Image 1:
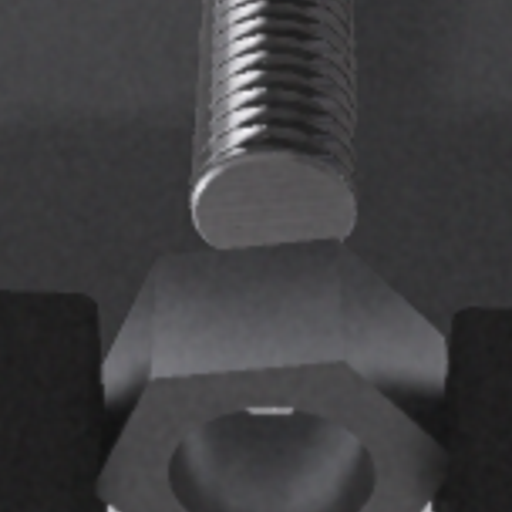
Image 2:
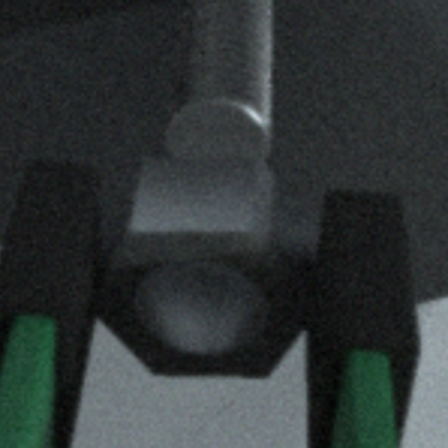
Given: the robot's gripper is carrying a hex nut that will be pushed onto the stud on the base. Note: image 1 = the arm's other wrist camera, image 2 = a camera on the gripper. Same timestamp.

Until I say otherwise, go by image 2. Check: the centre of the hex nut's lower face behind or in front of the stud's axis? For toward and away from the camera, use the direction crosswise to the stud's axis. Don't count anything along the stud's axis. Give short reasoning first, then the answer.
Image 2: leading end at (210, 228), stud at (217, 143)
Image 1: leading end at (269, 349), stud at (273, 214)
Let g be the gap along the axis, d the offset away from image 2's camera, and s the offset to the right in image 2
s ≈ 0.0 mm
In image 2 it looks 8.5 mm out along the axis: 0.61 g + 0.79 d = 8.5
In image 1 it looks 8.7 mm out along the axis: 0.73 g - 0.69 d = 8.7
Solving: g = 12.8 mm, d = 0.9 mm
Answer: behind
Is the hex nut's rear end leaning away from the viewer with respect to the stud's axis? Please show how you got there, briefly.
If it were straight, the hex nut would be seen about 42° from end-on
It's seen about 45° from end-on
Its rear end leans 45 - 42 = 3° away from the viewer, so its leading end points toward the viewer
Answer: yes
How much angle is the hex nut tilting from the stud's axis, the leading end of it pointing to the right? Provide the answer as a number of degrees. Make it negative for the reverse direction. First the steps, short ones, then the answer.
Leading end at (210, 228)
10 mm back along its center line: (201, 306)
If it were straight, that would be at (204, 302)
The difference has a component of 2.9 px to the left
At about 10.73 px/mm, that's 2.9 / 10.73 = 0.3 mm
Its rear end leans asin(0.3 / 10) = 2° that way, so its leading end points to the right
Answer: +2
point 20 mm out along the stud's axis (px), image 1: (267, 450)
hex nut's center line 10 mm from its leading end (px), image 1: (271, 474)
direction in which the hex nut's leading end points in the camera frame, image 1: [0.07, -0.62, 0.78]
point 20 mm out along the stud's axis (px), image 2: (206, 274)
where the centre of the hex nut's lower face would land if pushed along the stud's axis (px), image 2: (217, 149)
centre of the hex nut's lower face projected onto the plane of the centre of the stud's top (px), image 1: (273, 205)
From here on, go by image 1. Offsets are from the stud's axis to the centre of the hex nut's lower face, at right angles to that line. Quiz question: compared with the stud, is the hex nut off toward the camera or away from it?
Toward it
